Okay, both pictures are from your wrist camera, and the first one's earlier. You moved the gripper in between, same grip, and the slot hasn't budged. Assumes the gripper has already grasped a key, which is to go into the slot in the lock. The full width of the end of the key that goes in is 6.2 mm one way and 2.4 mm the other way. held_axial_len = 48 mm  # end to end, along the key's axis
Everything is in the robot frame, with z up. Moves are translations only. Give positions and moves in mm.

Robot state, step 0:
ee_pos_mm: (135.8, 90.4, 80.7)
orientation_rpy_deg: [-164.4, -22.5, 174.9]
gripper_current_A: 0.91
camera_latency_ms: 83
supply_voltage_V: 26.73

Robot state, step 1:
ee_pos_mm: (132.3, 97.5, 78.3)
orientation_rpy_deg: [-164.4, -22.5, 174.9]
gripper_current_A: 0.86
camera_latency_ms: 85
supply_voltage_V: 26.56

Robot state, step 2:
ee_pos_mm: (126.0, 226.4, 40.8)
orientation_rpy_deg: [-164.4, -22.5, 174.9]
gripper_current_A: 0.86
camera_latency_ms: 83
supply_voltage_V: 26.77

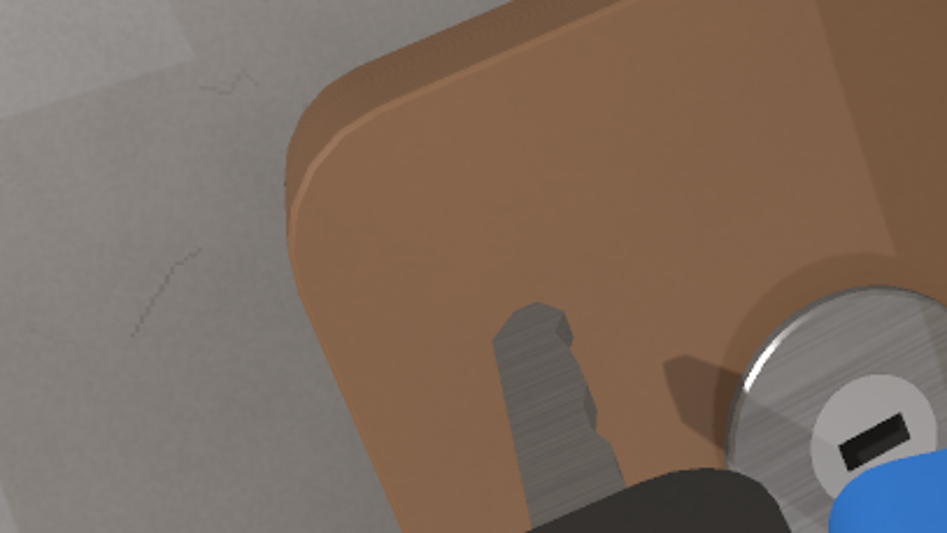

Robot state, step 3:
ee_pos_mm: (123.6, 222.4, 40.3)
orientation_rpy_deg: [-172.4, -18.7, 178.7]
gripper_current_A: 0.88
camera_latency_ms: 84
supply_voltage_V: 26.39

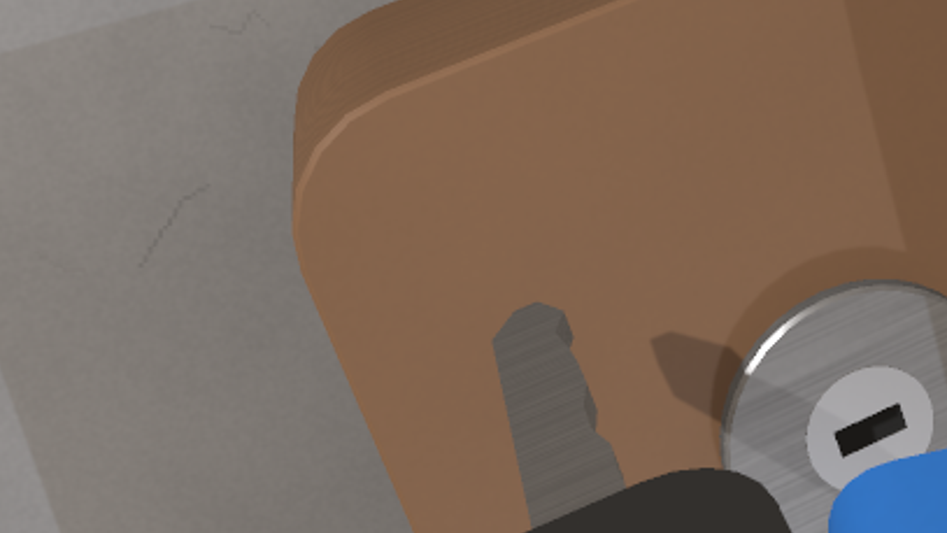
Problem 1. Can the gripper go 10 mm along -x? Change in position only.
(-10.0, 0.0, 0.0)

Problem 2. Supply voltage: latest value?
26.39 V
